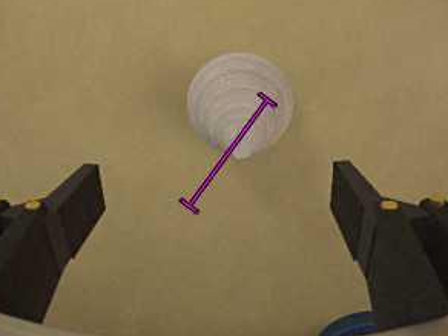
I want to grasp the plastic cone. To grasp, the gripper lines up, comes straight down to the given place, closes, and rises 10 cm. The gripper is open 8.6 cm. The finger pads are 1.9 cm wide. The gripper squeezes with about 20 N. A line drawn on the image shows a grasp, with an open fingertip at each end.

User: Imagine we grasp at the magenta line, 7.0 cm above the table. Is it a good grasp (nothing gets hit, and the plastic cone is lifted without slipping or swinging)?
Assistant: Yes
